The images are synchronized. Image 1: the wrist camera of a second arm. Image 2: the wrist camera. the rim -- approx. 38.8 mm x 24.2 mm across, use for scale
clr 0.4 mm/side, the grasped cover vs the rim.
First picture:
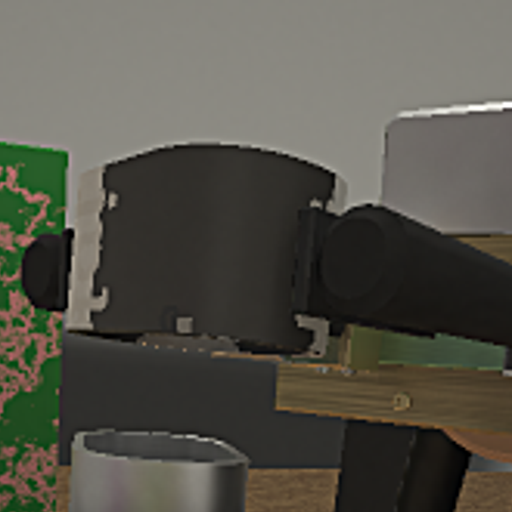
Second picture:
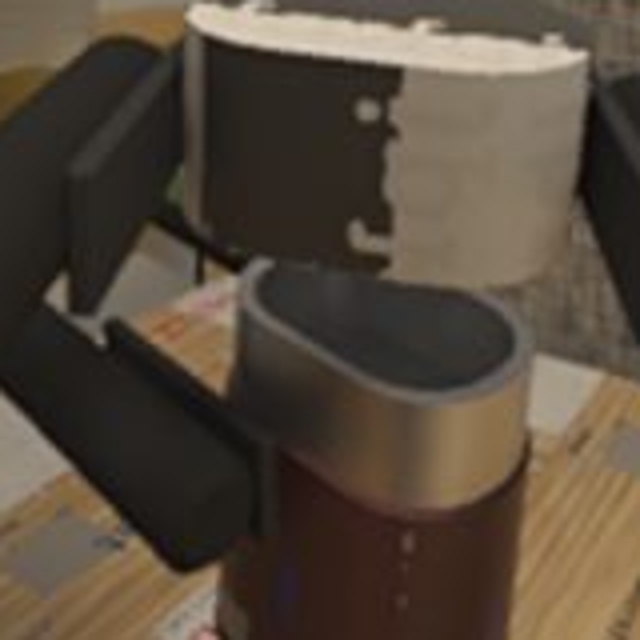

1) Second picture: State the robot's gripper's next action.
Swing the grasped cover's rear end 2° away from the camera, pivoting on its leading end. Twist it 30° clockwise, as seen from its rear end. Shift the grasped cover 1.2 mm right and 4.1 mm away from the camera. Then push it straight on.
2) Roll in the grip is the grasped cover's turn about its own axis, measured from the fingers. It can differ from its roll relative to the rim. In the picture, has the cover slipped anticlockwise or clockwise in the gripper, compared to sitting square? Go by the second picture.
clockwise
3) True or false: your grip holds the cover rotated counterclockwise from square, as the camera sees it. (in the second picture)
False
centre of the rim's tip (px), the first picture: (156, 445)
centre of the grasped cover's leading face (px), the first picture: (188, 344)
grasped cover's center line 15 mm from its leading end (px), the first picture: (200, 240)
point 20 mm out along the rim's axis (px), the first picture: (166, 308)
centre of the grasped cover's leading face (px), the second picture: (379, 206)
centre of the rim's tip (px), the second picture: (381, 309)
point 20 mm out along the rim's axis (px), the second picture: (393, 153)
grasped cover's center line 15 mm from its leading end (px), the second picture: (387, 82)
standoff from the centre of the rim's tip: 15.2 mm
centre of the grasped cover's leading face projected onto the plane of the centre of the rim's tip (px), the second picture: (370, 328)
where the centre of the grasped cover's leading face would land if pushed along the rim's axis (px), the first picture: (181, 445)
